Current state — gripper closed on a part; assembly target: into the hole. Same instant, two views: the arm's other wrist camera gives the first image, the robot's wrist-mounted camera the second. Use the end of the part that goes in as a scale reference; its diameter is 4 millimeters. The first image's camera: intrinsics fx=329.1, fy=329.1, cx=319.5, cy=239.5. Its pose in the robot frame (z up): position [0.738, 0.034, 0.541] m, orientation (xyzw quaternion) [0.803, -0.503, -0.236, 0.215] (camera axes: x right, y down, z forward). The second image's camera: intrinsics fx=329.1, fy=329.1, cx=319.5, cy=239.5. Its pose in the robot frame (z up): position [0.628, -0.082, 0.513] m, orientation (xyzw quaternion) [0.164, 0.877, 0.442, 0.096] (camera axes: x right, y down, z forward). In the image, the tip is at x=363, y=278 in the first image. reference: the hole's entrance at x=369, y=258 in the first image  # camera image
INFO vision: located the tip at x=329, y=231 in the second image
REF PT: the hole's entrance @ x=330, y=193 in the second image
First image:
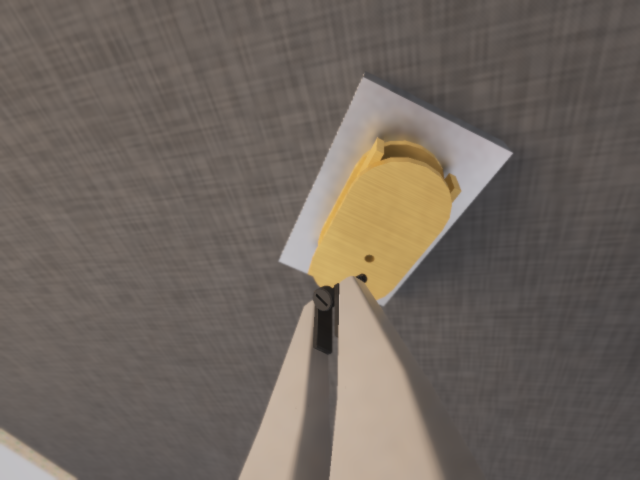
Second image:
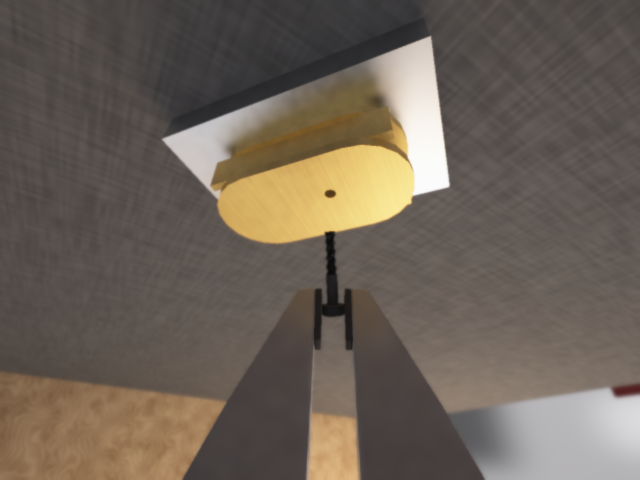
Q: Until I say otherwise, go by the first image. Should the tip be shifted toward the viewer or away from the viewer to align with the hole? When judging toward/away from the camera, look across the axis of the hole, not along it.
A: Away
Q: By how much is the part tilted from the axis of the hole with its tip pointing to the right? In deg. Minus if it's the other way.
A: 26
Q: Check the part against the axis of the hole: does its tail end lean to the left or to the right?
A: Left
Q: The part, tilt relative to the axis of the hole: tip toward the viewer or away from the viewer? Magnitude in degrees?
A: Away, 24 degrees
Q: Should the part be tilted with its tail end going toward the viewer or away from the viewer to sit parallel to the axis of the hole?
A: Away
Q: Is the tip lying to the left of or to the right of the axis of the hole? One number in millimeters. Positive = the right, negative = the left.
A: -1.9
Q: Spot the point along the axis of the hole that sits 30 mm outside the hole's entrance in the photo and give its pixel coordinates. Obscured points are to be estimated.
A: x=365, y=312
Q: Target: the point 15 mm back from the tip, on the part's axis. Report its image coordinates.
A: x=343, y=288
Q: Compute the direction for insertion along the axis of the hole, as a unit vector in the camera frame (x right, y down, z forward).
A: [0.16, -0.58, 0.80]
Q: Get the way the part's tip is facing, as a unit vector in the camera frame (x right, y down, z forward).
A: [0.57, -0.15, 0.80]
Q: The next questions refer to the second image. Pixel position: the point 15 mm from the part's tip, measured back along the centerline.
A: x=331, y=276
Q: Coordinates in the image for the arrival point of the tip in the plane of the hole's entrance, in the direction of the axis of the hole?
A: x=330, y=199
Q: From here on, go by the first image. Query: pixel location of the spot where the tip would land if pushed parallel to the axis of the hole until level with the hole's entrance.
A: x=365, y=254
